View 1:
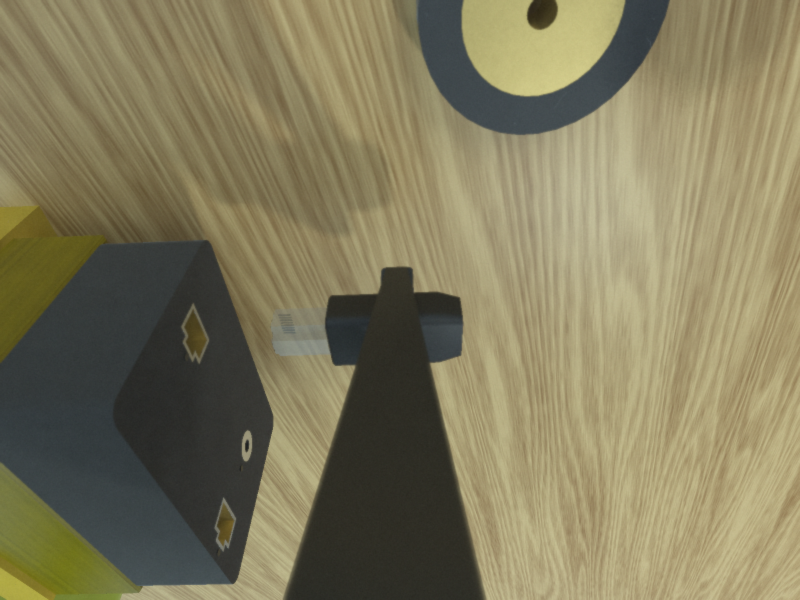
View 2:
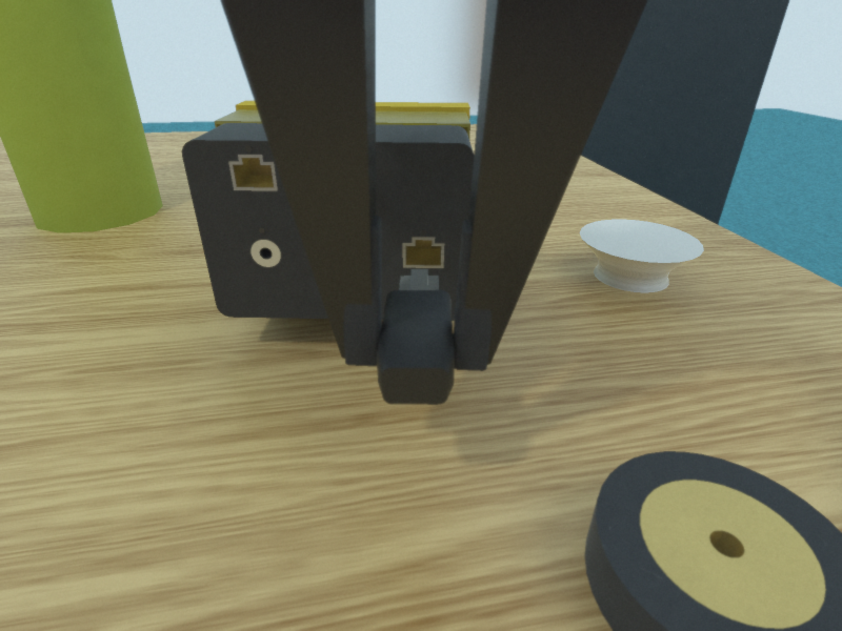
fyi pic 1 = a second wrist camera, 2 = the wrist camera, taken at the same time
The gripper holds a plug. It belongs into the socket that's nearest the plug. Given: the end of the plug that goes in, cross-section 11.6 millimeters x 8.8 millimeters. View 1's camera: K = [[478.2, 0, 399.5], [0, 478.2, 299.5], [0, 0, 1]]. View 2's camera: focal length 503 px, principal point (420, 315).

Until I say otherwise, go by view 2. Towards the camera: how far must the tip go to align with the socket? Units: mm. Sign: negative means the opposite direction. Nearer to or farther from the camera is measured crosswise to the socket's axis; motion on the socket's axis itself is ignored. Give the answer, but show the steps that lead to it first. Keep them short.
View 2: tip at (419, 284), socket at (423, 255)
View 1: tip at (276, 332), socket at (196, 333)
Let g be the gap along the axis, d the offset away from view 2's camera, and s the offset to the right in view 2
s ≈ -0.8 mm
In view 2 it looks 9.0 mm out along the axis: 0.4 g + 0.92 d + 0.01 s = 9.0
In view 1 it looks 20.4 mm out along the axis: 0.91 g + 0.31 d - 0.28 s = 20.4
Solving: g = 22.1 mm, d = 0.2 mm
So: 0.2
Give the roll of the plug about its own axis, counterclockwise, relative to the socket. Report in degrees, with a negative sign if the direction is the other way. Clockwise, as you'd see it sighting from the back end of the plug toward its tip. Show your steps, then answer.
Across its tip, its midline runs from (401, 285) to (438, 284)
Matched to the socket, that would run from (401, 284) to (438, 285)
So it's rolled about 1° counterclockwise
So: 1
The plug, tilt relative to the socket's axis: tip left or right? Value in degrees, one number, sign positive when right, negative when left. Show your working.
Tip at (419, 284)
50 mm back along its center line: (414, 385)
If it were straight, that would be at (414, 385)
The difference has a component of 0.0 px right
At about 4.46 px/mm, that's 0.0 / 4.46 = 0.0 mm
Its back end leans asin(0.0 / 50) = 0° that way
So: 0
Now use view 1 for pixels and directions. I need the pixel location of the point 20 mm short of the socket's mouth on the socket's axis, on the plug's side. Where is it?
(268, 331)
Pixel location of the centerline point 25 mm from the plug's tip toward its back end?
(367, 329)
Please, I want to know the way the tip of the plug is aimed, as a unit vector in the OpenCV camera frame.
[-1.00, 0.04, 0.03]
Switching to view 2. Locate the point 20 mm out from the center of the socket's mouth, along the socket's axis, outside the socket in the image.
(422, 281)
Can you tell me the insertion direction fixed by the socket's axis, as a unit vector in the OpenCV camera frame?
[0.02, -0.51, 0.86]
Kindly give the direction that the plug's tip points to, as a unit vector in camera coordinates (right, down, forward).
[0.02, -0.51, 0.86]
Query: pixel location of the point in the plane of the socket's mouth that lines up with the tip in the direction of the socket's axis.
(421, 256)
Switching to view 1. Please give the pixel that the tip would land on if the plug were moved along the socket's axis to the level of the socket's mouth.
(197, 335)
